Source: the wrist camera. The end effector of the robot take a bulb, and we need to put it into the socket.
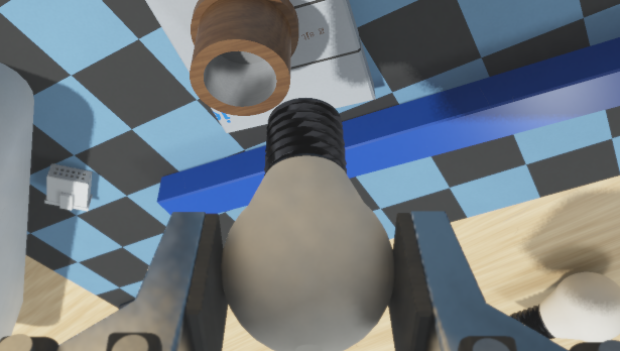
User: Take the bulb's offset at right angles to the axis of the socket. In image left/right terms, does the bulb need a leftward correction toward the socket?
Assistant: Yes
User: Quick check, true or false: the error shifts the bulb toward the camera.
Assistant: True
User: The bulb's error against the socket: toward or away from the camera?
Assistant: Toward
